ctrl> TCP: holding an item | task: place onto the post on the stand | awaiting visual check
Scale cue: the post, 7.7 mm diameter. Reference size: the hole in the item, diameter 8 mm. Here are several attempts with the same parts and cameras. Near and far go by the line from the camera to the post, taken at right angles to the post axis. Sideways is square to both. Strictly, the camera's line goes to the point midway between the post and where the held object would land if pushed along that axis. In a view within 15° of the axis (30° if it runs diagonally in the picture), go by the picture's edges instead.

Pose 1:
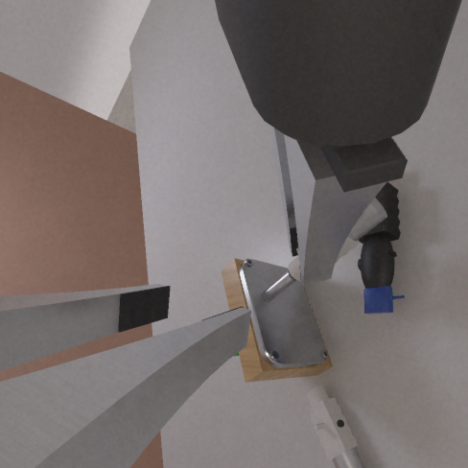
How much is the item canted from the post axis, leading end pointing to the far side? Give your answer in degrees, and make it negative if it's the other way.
0.0
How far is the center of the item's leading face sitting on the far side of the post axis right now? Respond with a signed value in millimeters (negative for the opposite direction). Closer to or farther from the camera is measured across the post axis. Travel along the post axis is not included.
0.0

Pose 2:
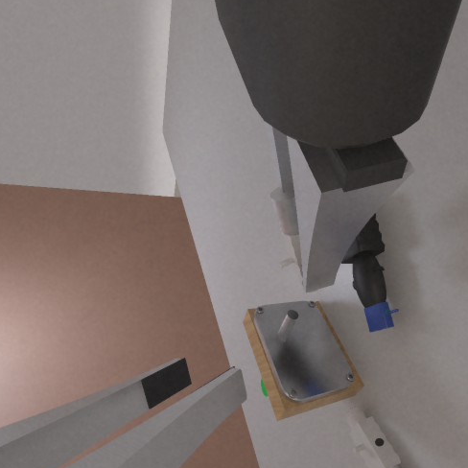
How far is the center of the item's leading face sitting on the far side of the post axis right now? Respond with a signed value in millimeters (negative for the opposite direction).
2.0

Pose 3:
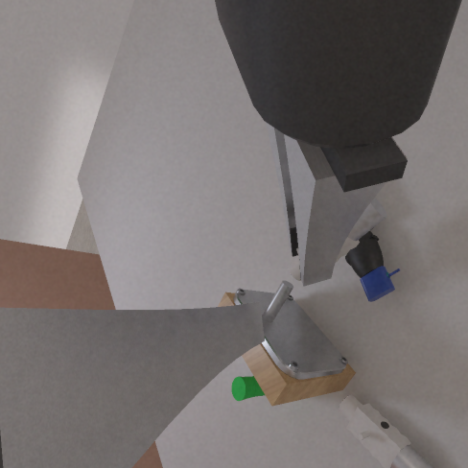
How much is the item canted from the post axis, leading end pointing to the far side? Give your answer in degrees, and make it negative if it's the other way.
14.6
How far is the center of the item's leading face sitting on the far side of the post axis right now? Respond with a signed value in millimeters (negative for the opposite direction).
2.1

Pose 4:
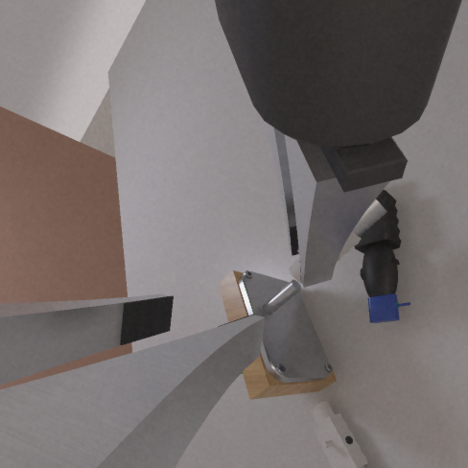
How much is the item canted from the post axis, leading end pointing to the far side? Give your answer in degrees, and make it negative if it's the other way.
-7.3
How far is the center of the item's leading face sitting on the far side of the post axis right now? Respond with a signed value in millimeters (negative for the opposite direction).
1.8

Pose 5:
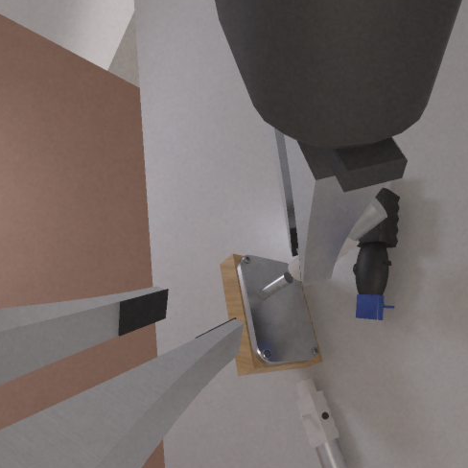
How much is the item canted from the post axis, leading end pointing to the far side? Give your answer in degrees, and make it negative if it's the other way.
-4.1
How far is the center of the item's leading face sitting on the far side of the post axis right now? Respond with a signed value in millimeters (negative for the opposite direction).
-2.2

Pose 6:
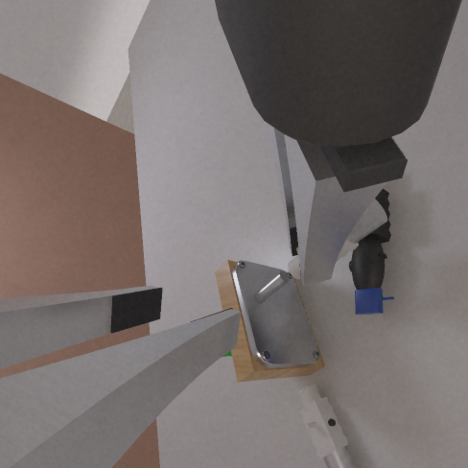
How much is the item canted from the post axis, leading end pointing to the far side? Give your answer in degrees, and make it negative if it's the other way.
4.0
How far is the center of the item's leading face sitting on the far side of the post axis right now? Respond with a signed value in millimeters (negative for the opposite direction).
0.4

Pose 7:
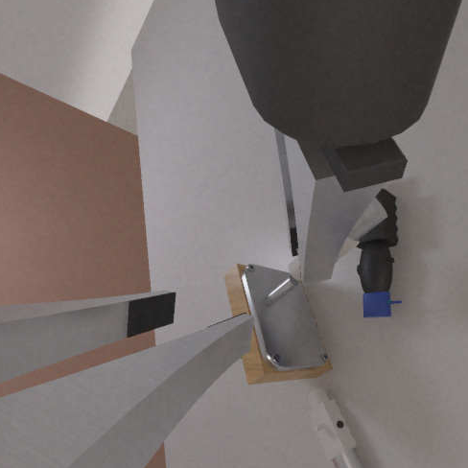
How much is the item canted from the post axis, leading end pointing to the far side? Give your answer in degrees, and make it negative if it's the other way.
0.0
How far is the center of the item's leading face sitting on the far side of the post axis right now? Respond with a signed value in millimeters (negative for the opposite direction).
-4.0

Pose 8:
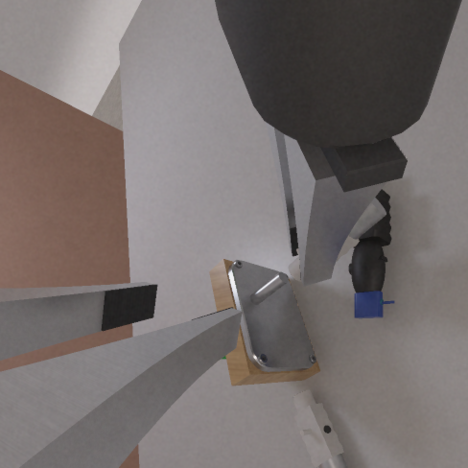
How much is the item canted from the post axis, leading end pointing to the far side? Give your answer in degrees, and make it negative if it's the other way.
0.9
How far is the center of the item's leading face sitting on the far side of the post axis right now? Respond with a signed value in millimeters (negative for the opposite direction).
3.6
